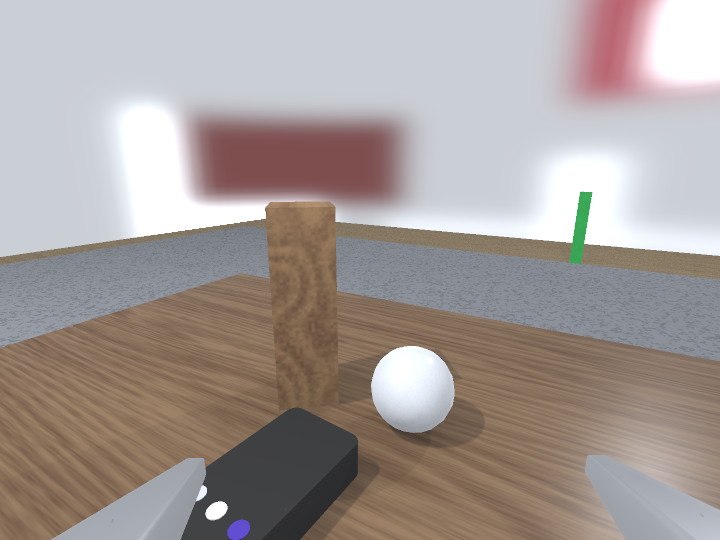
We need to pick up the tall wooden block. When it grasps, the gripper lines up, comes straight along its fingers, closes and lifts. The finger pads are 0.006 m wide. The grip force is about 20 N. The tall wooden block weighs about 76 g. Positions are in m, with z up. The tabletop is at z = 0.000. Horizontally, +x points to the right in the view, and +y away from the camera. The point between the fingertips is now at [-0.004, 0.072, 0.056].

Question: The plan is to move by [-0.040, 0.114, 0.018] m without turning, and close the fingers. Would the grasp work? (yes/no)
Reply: yes

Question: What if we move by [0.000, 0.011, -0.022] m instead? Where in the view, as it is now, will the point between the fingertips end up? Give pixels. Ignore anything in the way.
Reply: [391, 498]
